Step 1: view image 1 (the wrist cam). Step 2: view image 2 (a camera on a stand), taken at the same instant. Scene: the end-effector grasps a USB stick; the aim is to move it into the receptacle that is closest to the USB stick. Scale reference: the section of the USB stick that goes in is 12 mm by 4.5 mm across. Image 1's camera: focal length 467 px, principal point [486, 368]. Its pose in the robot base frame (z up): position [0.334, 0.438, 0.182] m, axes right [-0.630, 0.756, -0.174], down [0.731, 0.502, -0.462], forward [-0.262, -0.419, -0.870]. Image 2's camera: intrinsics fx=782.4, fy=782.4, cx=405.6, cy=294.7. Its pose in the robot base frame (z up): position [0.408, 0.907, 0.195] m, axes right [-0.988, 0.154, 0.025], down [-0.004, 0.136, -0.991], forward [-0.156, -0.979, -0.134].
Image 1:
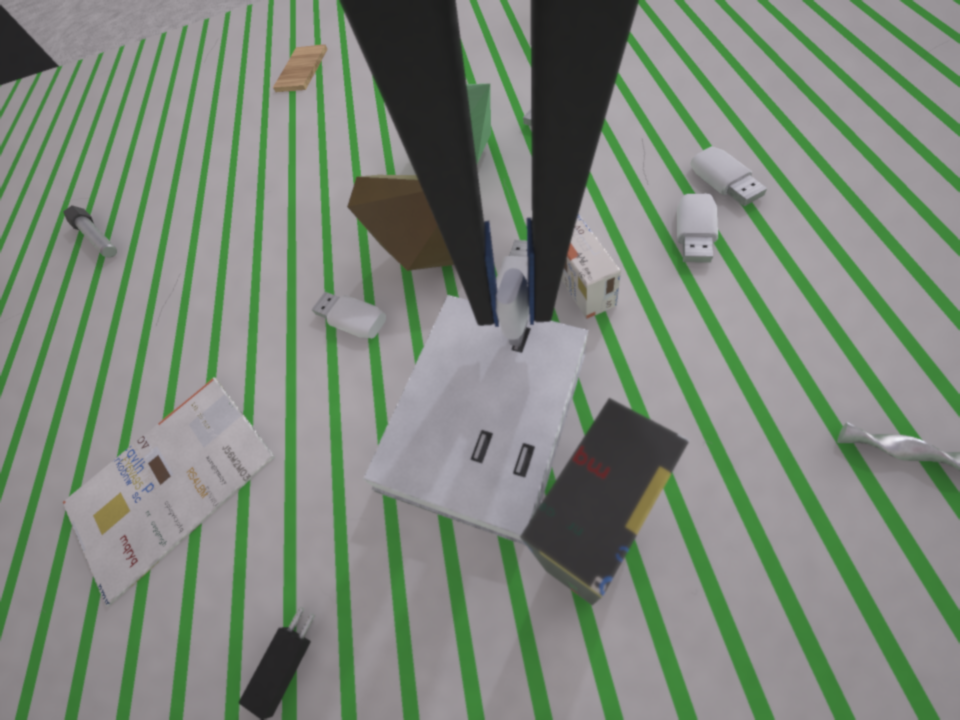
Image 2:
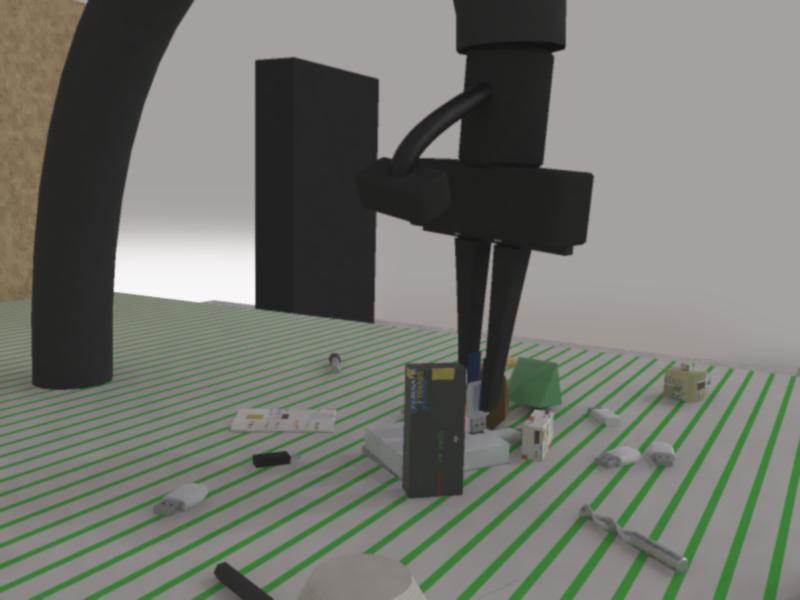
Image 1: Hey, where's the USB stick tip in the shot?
[518, 333]

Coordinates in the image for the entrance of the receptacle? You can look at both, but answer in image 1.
[521, 339]

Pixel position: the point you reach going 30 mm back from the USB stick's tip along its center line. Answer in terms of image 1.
[511, 296]

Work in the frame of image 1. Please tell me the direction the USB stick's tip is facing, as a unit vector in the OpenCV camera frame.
[0.15, 0.36, 0.92]

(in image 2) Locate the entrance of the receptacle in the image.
[476, 432]

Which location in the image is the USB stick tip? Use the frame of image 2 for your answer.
[477, 430]

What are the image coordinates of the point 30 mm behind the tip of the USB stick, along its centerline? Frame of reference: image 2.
[477, 392]

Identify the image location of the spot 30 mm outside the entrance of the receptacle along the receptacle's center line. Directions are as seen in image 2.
[480, 394]

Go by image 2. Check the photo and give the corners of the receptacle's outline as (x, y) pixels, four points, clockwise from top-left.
[467, 432], [481, 430], [485, 432], [471, 435]

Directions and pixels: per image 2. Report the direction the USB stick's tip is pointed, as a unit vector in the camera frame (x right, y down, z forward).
[0.03, 0.97, 0.24]

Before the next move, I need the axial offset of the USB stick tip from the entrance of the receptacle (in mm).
1 mm

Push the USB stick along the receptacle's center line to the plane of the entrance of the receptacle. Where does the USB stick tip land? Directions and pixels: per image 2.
[477, 431]

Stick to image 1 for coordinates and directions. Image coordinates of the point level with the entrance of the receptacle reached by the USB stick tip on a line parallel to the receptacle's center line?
[519, 334]

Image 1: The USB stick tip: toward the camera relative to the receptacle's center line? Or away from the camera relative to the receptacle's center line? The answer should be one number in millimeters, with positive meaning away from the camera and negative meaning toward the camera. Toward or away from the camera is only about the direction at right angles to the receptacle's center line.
+2

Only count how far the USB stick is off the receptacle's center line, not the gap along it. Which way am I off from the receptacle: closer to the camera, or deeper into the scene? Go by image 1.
Deeper into the scene.

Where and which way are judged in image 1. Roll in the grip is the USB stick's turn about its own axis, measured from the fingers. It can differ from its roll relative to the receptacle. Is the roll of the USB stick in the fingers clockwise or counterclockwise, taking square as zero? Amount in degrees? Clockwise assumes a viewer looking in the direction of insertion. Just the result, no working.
Clockwise, 19°

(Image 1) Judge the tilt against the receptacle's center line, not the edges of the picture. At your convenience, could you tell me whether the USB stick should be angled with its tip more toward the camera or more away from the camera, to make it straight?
Toward

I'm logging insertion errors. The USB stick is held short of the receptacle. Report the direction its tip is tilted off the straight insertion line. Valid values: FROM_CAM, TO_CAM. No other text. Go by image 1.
FROM_CAM

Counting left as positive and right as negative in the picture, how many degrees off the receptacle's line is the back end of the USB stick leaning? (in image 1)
3°

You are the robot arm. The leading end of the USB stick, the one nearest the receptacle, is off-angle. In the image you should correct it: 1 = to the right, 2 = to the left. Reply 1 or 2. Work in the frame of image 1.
2

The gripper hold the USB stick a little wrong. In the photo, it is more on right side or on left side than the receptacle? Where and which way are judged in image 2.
Right side

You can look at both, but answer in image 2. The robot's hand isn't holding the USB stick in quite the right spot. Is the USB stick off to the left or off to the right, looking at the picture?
It's off to the right.
